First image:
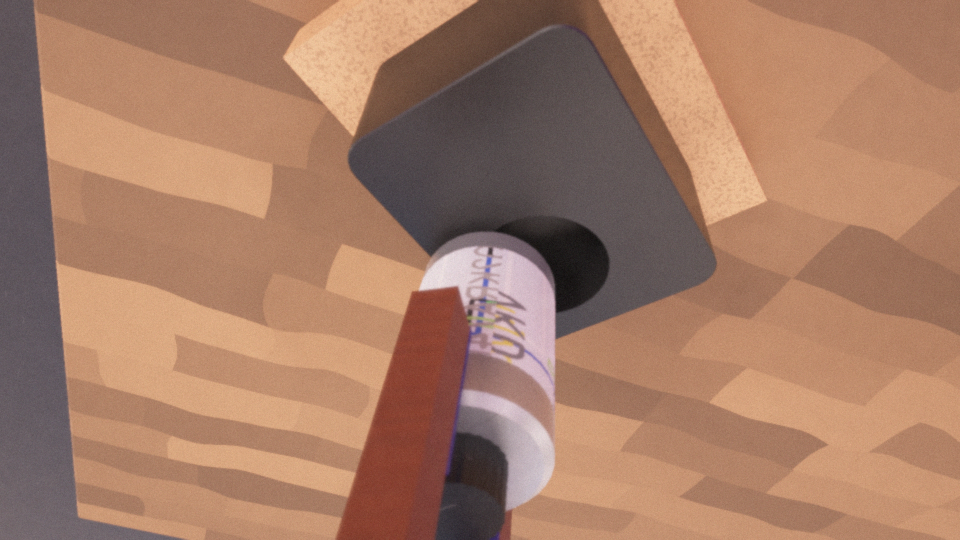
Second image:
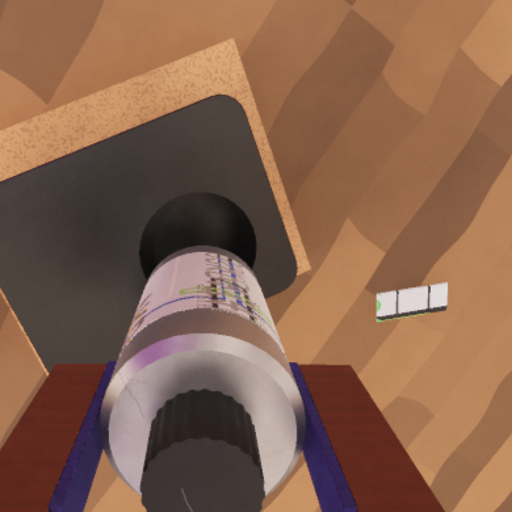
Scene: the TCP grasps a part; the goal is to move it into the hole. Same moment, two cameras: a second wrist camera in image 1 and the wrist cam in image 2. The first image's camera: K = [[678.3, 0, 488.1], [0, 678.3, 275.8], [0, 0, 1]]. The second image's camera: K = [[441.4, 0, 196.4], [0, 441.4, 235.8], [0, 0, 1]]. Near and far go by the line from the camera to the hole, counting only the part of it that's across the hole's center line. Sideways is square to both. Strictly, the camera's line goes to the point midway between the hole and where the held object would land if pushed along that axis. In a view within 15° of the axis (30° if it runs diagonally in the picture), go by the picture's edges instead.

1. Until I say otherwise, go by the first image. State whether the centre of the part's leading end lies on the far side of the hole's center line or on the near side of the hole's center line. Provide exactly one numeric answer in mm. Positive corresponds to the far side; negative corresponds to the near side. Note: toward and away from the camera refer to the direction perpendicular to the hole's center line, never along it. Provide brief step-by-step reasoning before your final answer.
The first image: leading end at (489, 284), hole at (541, 268)
The second image: leading end at (202, 300), hole at (199, 251)
Let g be the gap along the axis, d the offset away from the first image's camera, and s the offset to the right in the first image
s ≈ -14.3 mm
In the first image it looks 4.4 mm out along the axis: 0.68 g + 0.73 d + 0.04 s = 4.4
In the second image it looks -7.7 mm across the axis (right is positive): 0.71 d + 0.7 s = -7.7
Solving: g = 3.8 mm, d = 3.3 mm
=> 3.3

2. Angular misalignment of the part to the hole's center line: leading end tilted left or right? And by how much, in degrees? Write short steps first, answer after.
Leading end at (489, 284)
50 mm back along its center line: (470, 416)
If it were straight, that would be at (478, 443)
The difference has a component of 7.4 px left
At about 4.6 px/mm, that's 7.4 / 4.6 = 1.6 mm
Its rear end leans asin(1.6 / 50) = 2° that way, so its leading end points right
=> 2° right

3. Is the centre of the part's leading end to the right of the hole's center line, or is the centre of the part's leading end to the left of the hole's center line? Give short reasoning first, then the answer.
Leading end at (489, 284), hole at (541, 268)
Gap along the axis ≈ 3.8 mm
Pushed straight in, it lands at (489, 275)
Its miss has a component of 51.7 px left
Scale that way ≈ 3.62 px/mm
Offset = 51.7 / 3.62 = 14.3 mm
=> Left

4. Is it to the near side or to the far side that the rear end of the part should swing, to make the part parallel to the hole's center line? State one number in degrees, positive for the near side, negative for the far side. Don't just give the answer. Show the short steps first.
If it were straight, the part would be seen about 45° from end-on
It's seen about 34° from end-on
Its rear end leans 45 - 34 = 11° to the near side, so its leading end points to the far side
=> -11

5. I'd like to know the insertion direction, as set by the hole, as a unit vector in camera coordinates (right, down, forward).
[0.05, -0.69, 0.72]

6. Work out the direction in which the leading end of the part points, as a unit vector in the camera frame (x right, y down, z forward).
[0.08, -0.55, 0.83]

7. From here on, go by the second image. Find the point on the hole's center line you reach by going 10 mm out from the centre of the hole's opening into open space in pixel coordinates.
(205, 260)

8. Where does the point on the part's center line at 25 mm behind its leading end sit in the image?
(202, 336)

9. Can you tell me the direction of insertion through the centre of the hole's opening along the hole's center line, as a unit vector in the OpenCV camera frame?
[-0.17, -0.22, 0.96]

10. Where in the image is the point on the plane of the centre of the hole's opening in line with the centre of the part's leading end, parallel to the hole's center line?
(200, 296)
